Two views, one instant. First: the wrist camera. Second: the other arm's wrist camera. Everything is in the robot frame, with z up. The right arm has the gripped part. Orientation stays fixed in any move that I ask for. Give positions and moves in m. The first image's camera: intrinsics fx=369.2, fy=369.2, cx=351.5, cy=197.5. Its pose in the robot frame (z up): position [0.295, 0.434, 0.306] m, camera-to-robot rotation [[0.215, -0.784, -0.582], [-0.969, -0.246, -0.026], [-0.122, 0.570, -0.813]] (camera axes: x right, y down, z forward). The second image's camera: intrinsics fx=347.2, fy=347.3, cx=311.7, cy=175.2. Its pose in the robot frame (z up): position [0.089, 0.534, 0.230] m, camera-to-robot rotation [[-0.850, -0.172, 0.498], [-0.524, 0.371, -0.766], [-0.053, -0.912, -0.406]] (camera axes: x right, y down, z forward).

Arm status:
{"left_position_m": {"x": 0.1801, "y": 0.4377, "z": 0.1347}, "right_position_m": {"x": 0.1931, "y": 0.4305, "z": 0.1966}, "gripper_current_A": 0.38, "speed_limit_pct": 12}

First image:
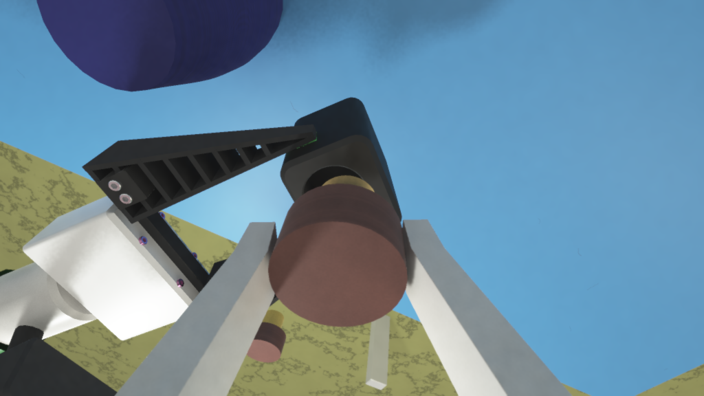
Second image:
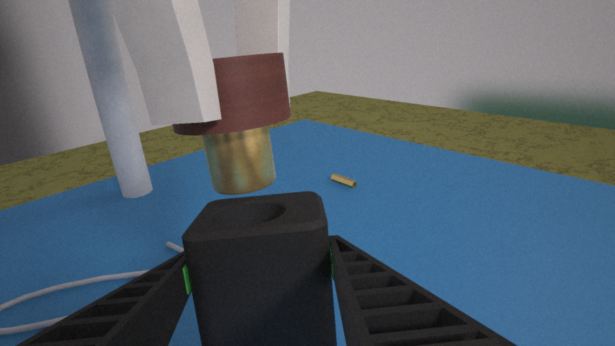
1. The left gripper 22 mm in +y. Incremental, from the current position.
{"x": 0.0000, "y": 0.0220, "z": 0.0000}
